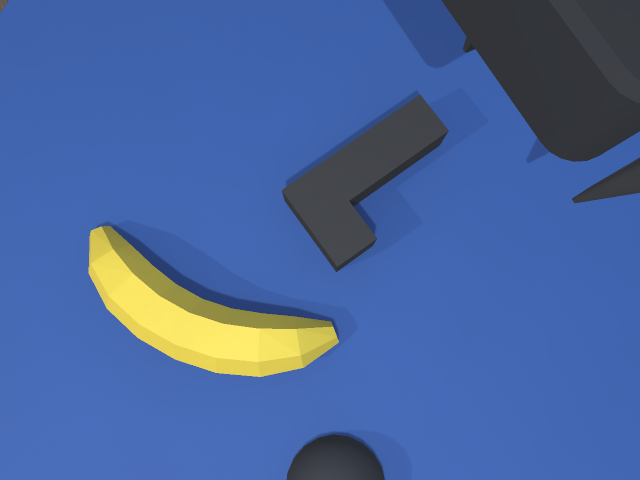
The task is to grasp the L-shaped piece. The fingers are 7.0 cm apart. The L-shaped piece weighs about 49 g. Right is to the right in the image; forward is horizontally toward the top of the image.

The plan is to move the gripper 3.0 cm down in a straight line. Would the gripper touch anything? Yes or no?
No
